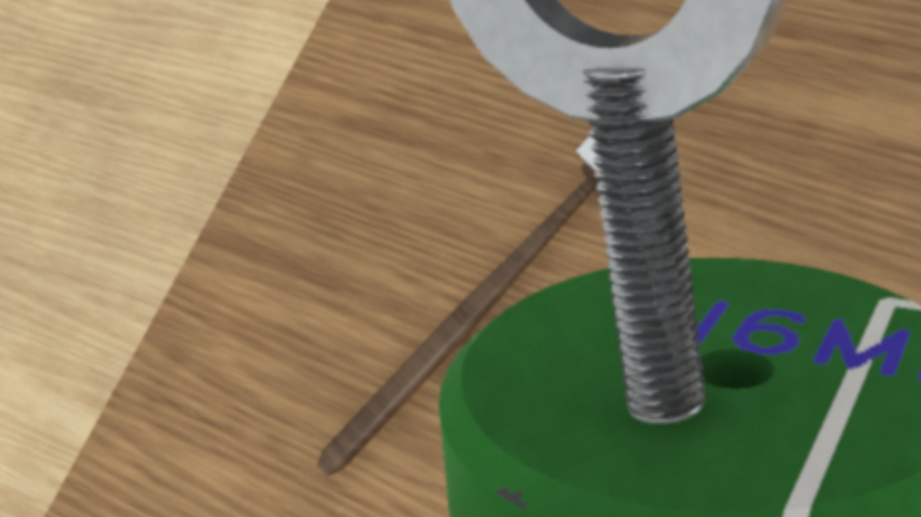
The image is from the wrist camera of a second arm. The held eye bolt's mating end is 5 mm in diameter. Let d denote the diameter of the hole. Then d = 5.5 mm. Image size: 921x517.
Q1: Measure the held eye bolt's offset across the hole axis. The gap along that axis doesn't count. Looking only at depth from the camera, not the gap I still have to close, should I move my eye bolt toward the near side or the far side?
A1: Toward the far side.
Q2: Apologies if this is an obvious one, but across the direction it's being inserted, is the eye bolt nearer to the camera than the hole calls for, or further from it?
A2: nearer
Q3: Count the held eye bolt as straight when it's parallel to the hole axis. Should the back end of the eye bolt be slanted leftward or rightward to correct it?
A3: It should be slanted rightward.
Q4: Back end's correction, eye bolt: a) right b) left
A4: a
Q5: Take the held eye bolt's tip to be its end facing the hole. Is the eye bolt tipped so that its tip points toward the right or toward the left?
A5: Its tip points toward the right.
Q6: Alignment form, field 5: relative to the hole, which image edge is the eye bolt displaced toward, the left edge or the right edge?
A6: Left edge
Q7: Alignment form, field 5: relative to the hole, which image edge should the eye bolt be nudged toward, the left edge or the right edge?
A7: Right edge
